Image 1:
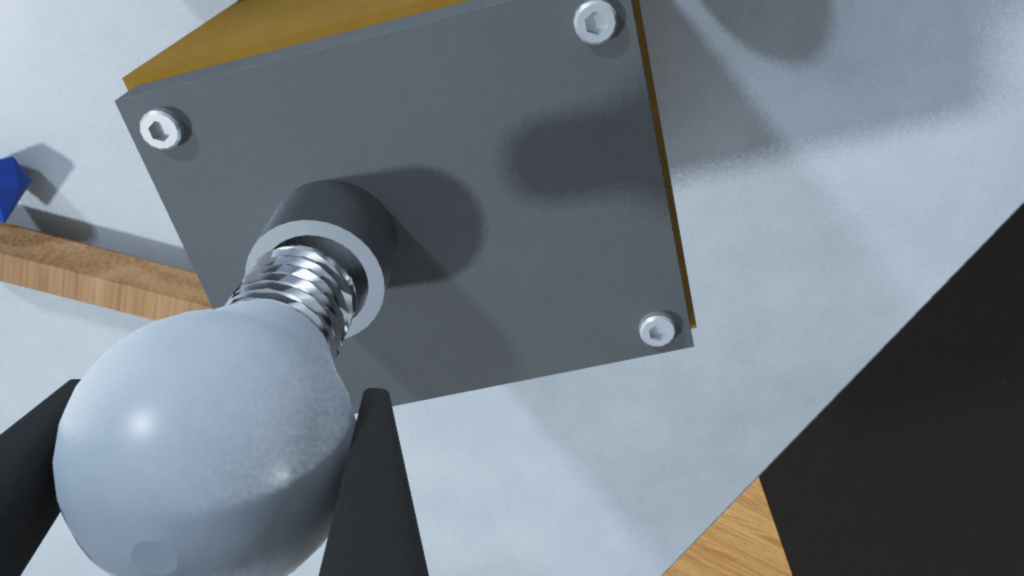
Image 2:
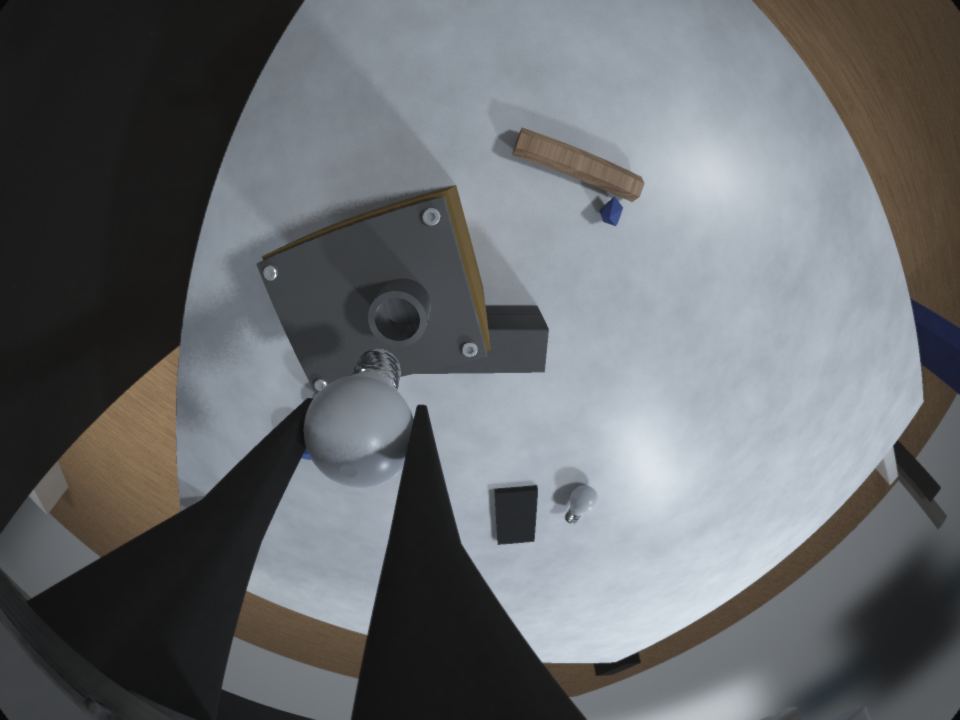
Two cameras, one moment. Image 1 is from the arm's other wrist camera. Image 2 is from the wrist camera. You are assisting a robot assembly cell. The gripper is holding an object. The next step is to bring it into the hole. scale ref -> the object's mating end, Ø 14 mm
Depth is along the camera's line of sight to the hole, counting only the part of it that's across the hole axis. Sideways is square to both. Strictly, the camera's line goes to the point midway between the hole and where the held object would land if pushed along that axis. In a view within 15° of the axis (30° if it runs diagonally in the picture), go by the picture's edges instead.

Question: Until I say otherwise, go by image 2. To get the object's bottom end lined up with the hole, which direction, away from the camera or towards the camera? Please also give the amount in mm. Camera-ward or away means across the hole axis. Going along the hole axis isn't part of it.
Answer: Towards, 9 mm
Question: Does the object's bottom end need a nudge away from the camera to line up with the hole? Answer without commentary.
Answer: No
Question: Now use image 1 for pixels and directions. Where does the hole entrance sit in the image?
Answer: (315, 283)
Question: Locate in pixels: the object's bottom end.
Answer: (303, 293)
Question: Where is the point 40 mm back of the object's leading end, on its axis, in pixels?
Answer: (171, 528)
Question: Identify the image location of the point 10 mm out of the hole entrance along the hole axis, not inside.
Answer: (299, 318)
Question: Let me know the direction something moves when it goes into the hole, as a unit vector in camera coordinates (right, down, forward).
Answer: [0.01, -0.48, 0.88]
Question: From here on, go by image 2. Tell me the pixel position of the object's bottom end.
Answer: (379, 368)
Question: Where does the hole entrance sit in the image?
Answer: (396, 319)
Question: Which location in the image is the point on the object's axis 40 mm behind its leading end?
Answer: (351, 460)
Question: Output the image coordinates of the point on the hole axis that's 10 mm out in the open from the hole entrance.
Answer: (391, 332)
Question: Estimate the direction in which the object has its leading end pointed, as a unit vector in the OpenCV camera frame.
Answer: [-0.08, -0.47, 0.88]
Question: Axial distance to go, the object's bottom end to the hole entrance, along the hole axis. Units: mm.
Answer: 18 mm
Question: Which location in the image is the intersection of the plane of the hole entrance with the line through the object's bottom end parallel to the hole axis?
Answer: (390, 342)
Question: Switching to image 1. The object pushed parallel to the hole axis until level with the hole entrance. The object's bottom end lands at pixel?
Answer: (331, 231)
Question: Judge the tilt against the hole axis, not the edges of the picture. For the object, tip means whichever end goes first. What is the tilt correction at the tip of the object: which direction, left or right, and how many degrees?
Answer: Left, 2.5°
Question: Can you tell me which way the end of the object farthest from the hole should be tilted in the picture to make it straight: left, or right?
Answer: Right
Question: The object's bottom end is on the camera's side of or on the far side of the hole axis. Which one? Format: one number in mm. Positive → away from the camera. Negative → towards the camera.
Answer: -9
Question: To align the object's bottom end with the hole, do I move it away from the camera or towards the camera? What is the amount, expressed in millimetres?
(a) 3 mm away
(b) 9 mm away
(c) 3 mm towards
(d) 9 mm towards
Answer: b
